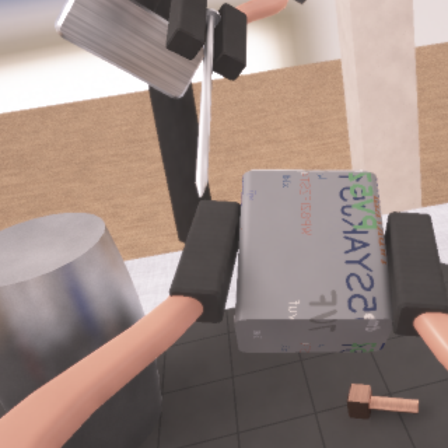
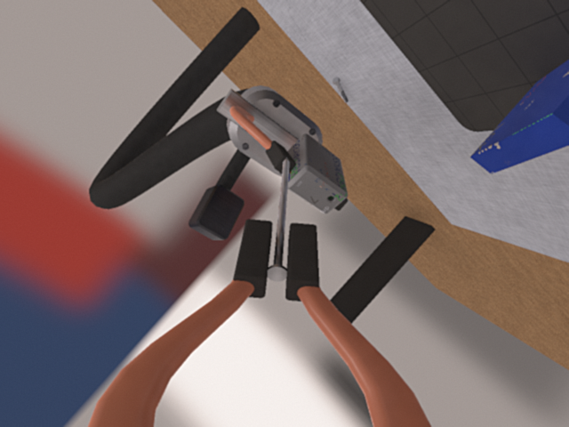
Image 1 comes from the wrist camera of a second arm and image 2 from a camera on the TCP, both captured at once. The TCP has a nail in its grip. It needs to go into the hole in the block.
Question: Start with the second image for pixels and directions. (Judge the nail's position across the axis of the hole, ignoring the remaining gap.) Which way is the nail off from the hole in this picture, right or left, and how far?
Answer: Left, 19.4 mm
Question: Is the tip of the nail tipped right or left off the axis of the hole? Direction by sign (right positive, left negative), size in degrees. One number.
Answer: 1
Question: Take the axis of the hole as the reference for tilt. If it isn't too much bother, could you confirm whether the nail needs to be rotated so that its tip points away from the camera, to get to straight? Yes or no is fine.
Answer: No
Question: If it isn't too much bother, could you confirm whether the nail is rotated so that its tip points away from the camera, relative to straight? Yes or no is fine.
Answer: Yes
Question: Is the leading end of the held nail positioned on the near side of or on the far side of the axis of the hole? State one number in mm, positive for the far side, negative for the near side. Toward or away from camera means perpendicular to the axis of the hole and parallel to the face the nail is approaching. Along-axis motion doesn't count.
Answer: -26.3
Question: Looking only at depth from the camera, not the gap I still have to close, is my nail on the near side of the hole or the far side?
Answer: It's on the near side.
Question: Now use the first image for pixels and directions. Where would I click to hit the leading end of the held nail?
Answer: (200, 197)
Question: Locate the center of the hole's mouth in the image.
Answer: (342, 193)
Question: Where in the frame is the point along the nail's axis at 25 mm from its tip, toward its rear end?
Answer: (204, 119)
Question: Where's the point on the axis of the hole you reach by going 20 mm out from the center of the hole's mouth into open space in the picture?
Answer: (337, 127)
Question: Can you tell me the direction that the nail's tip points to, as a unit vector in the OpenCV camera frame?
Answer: [0.08, 0.81, -0.58]
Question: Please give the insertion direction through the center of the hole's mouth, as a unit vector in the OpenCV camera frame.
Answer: [0.03, 0.82, -0.57]
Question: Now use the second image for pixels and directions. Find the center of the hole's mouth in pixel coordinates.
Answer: (331, 199)
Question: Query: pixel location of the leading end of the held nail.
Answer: (286, 158)
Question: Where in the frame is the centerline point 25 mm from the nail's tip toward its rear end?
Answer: (284, 189)
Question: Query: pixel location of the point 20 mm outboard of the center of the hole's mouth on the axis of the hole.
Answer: (335, 226)
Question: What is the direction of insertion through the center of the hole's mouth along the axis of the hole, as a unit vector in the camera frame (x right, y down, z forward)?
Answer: [0.02, -0.64, 0.76]
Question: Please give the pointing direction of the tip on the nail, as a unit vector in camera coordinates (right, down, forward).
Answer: [0.04, -0.61, 0.79]
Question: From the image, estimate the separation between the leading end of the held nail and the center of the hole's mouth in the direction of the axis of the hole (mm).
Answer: 2.1
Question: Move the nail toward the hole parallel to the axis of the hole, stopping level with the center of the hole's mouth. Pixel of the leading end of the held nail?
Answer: (286, 156)
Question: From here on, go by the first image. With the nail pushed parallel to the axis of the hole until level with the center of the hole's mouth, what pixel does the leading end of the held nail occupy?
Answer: (199, 204)
